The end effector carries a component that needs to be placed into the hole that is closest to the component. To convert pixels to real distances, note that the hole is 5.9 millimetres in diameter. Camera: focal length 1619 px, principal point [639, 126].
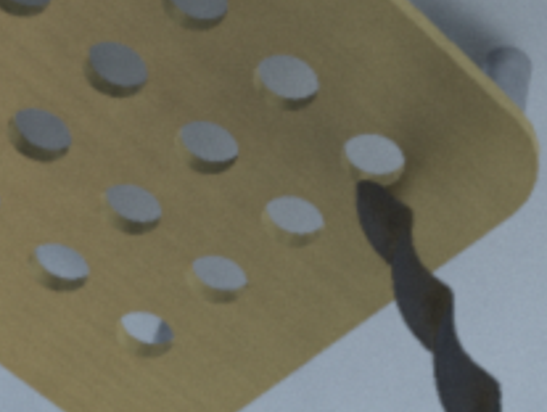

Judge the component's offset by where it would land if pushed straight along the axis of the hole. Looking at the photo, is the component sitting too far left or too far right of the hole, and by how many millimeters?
Too far right, 1 mm
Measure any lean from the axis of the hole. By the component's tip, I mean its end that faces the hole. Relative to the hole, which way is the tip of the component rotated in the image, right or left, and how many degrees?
Left, 24 degrees
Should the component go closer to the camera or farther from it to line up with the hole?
Closer
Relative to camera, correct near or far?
Near
